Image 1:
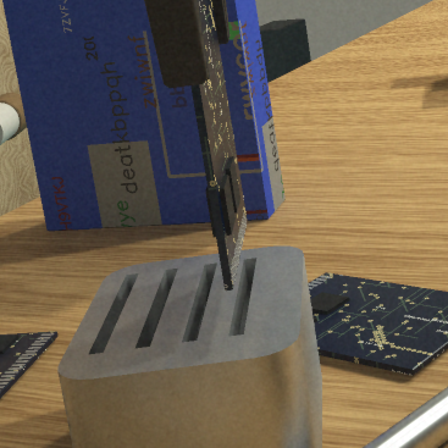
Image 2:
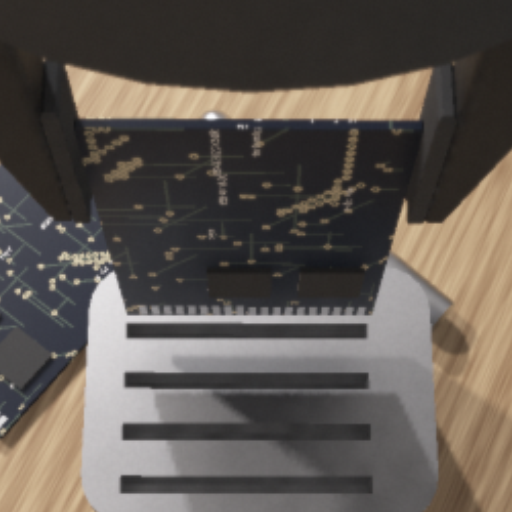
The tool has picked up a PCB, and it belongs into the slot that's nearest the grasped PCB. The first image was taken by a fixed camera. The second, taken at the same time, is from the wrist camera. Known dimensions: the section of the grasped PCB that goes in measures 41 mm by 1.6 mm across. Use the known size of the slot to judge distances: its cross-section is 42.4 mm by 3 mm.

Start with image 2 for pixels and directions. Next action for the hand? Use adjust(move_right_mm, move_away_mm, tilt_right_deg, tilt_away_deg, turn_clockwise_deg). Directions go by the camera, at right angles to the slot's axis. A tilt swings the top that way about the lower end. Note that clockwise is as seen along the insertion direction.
adjust(-0.4, 0.0, 0, 0, 0)
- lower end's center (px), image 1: (237, 254)
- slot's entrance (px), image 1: (243, 293)
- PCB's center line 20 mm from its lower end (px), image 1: (222, 162)
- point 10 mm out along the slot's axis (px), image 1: (236, 249)
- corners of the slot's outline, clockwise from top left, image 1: (243, 259), (256, 257), (243, 334), (228, 336)
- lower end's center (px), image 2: (249, 311)
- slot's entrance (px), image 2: (247, 331)
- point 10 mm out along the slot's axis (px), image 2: (246, 309)
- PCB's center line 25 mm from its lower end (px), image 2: (249, 246)
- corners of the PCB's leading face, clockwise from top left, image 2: (128, 306), (370, 307), (370, 316), (127, 315)
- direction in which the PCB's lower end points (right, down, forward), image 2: [-0.02, 0.30, 0.95]
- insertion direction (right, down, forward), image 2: [-0.02, 0.31, 0.95]
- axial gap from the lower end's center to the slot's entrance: 9.0 mm
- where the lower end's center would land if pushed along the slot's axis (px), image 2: (249, 331)
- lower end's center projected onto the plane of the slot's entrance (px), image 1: (243, 294)
